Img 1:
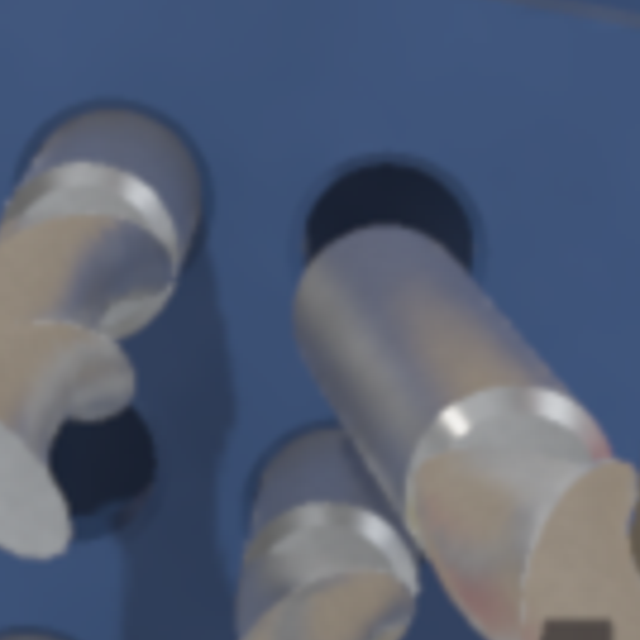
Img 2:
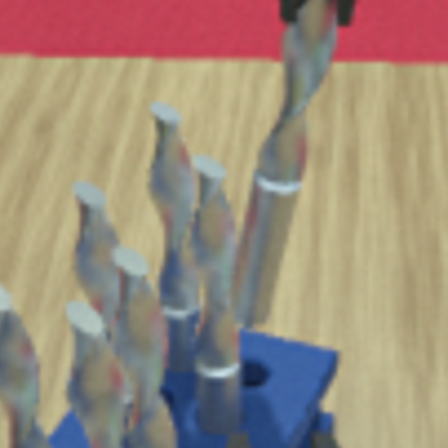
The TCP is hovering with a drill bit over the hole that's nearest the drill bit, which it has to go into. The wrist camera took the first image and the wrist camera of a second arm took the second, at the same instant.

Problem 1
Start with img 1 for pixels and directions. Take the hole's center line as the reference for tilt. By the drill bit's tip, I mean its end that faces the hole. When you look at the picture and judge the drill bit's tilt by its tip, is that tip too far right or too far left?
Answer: The tip is too far left.
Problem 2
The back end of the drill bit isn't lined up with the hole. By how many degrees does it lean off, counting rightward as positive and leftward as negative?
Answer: +11°
